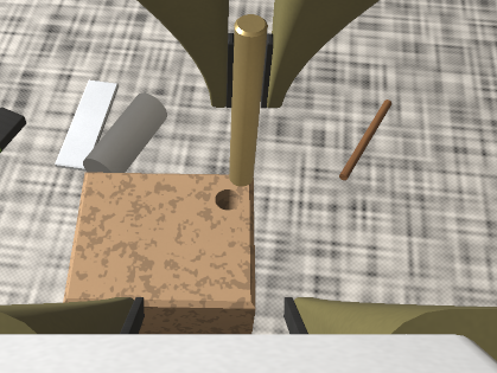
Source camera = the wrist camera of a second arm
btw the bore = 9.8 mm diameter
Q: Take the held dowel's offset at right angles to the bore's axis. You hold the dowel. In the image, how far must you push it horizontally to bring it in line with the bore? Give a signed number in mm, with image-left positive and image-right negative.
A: +4.6 mm
